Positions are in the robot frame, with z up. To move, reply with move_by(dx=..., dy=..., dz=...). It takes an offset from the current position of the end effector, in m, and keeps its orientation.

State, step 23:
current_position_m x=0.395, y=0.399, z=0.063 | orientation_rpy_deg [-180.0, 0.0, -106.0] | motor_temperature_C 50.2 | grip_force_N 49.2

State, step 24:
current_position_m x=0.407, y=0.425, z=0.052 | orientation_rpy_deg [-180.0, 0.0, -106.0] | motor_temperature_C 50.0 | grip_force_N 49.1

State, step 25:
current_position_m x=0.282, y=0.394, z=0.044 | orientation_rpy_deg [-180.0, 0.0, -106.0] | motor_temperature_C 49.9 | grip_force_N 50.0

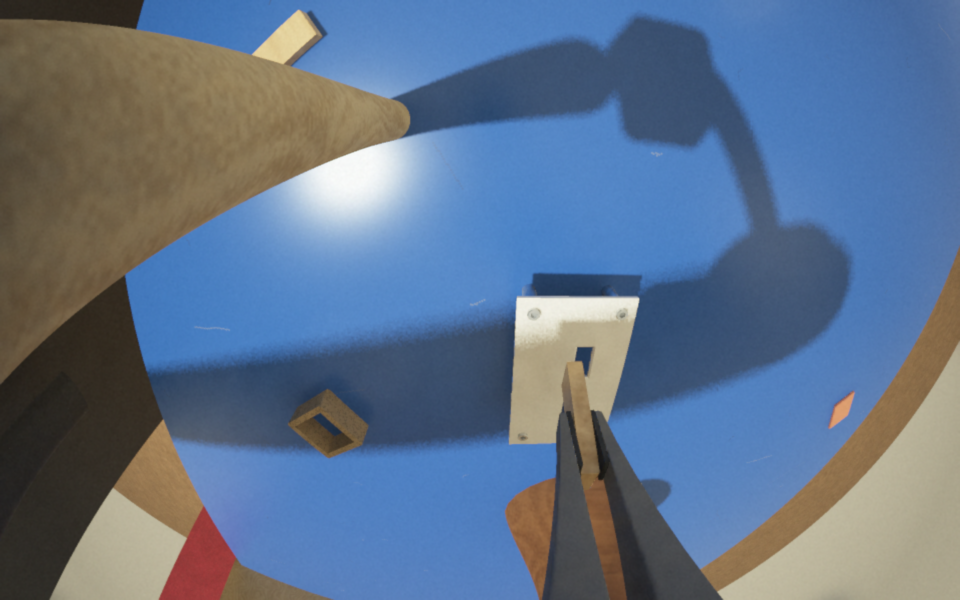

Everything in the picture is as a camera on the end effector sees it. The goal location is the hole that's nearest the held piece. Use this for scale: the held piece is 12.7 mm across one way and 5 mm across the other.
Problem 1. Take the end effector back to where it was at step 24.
move_by(dx=0.125, dy=0.031, dz=0.008)
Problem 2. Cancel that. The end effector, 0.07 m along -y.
move_by(dx=0.000, dy=-0.070, dz=0.000)
